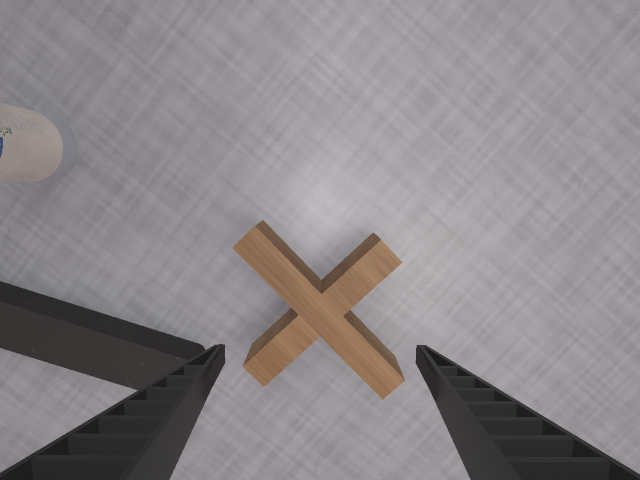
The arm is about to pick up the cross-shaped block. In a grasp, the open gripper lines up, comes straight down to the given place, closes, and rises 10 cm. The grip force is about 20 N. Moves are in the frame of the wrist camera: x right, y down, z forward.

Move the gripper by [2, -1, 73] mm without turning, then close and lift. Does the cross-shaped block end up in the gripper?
Yes

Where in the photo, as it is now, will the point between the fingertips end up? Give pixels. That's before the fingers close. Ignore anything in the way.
[323, 315]

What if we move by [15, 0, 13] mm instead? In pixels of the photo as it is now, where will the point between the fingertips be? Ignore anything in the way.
[357, 344]

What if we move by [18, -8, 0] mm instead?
[366, 332]
